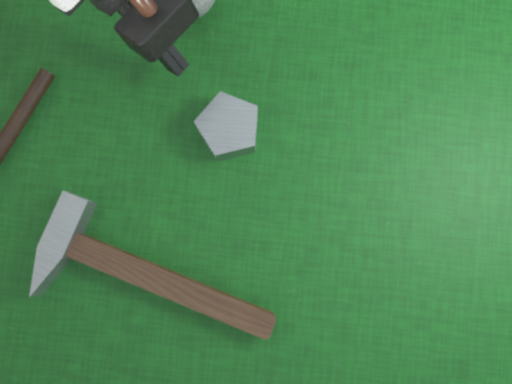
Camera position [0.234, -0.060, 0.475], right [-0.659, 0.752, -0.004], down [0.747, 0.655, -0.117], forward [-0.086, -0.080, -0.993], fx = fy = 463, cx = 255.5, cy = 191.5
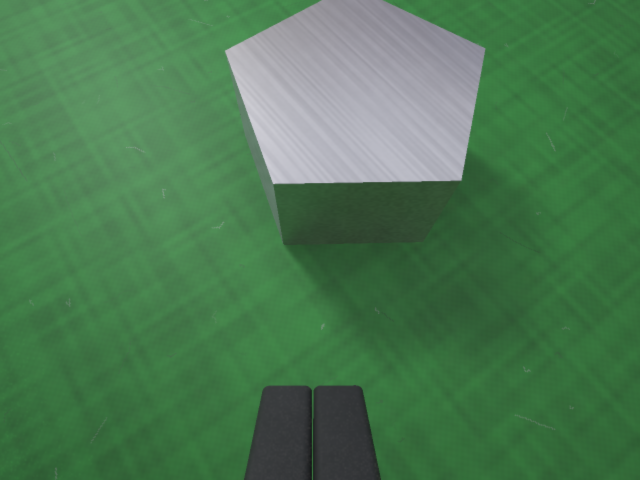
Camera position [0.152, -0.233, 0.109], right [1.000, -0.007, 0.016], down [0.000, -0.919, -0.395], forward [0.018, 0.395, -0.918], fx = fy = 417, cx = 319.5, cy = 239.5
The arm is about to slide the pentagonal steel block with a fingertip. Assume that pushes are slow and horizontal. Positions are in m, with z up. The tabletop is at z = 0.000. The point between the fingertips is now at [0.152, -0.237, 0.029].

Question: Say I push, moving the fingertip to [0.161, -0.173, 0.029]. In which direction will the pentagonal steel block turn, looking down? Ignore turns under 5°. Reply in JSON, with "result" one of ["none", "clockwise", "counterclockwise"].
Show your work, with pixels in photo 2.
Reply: The push goes from [312, 442] to [350, 141].
In photo 2, it goes mostly up.
The center of mass is at [352, 127]. Projected to the push's height, it's at [357, 96].
The push's line passes through the center of mass.
Pushing up, through the center of mass, slides it with almost no turn.
Answer: {"result": "none"}
